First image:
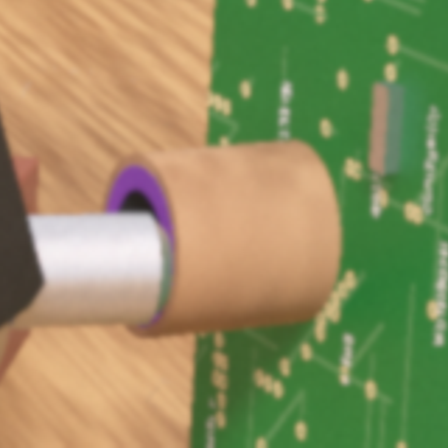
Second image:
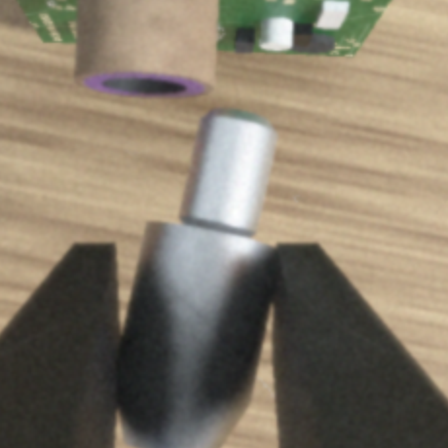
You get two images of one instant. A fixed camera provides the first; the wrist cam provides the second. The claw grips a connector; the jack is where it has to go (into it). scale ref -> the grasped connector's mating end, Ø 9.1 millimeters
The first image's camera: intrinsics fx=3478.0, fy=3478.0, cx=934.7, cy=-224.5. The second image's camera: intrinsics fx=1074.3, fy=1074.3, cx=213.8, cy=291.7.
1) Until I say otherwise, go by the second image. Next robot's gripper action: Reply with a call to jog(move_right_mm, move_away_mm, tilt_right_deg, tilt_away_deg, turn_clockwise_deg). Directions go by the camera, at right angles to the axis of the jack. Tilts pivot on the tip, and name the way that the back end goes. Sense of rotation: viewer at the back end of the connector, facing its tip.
jog(-11.1, 1.3, 10, 1, 0)
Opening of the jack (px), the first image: [139, 246]
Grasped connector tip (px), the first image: [161, 268]
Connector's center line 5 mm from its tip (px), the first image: [101, 270]
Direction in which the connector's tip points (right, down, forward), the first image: [0.88, 0.04, 0.47]
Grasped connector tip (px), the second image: [241, 115]
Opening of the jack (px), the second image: [144, 85]
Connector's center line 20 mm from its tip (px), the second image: [203, 289]
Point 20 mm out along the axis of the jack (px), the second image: [136, 261]
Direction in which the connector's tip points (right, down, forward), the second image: [0.21, -0.98, 0.03]
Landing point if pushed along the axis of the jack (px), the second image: [242, 88]
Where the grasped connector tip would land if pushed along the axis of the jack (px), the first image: [196, 264]
